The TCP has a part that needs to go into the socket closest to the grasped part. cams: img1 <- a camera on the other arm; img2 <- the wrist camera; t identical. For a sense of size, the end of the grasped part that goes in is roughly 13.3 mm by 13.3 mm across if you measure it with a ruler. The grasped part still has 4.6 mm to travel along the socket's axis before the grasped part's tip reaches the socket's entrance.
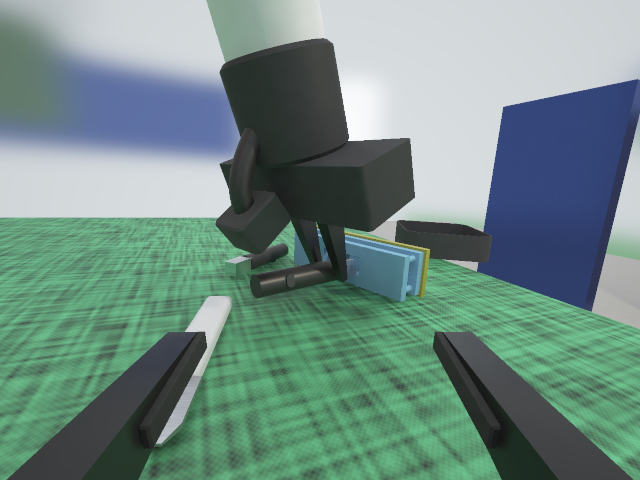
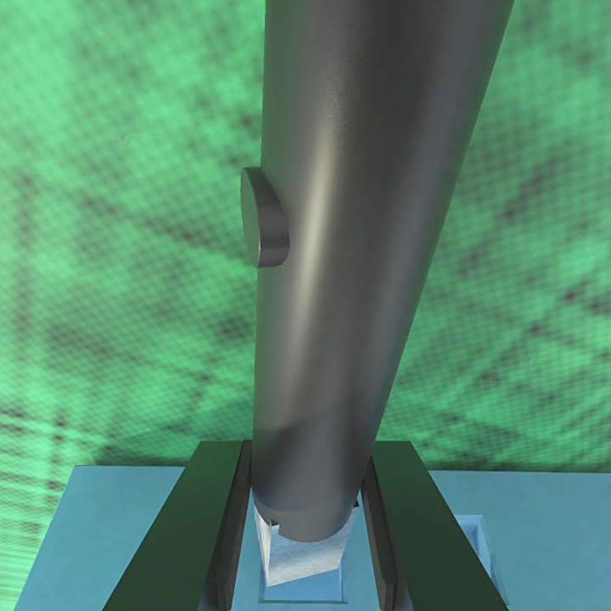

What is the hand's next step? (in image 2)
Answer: Tilt the part's tail end 3° to the left, pivoting on its leading end. Turn it 15° clockwise, as seen from its tail end. Shift the part 1.9 mm to the right. Then slide it straight in.
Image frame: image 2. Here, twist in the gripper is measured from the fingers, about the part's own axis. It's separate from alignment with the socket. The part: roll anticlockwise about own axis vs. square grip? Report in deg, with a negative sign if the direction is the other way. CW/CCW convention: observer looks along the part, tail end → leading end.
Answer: 15
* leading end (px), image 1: [350, 266]
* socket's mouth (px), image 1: [352, 264]
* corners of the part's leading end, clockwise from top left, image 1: [344, 259], [354, 259], [356, 273], [346, 273]
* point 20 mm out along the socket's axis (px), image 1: [337, 268]
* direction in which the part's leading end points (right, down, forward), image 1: [0.76, -0.09, 0.65]
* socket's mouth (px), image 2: [303, 555]
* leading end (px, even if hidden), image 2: [294, 541]
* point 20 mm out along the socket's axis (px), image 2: [306, 508]
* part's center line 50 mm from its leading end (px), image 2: [322, 370]
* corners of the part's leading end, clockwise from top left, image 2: [255, 516], [316, 502], [335, 568], [268, 585]
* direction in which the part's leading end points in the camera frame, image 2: [-0.09, 0.75, 0.65]
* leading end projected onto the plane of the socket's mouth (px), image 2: [293, 551]
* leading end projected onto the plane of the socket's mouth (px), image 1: [353, 265]
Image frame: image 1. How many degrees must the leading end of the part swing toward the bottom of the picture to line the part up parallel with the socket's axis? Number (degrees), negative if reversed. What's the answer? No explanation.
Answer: -1
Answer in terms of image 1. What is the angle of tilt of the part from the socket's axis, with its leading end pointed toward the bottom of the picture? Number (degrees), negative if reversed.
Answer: 1
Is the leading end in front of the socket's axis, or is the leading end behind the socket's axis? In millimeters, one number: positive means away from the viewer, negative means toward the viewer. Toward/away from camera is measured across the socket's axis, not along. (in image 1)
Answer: -1.5
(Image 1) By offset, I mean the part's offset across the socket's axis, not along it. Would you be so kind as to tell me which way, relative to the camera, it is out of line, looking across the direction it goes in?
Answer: Toward the camera
